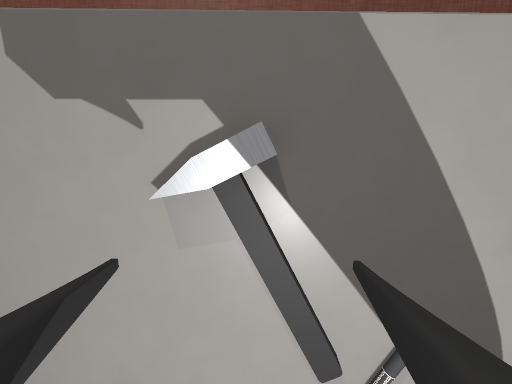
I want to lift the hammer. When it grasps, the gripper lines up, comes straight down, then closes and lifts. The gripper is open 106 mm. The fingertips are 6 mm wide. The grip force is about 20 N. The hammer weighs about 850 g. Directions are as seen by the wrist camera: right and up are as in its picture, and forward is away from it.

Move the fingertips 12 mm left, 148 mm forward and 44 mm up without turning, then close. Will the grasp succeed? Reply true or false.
false
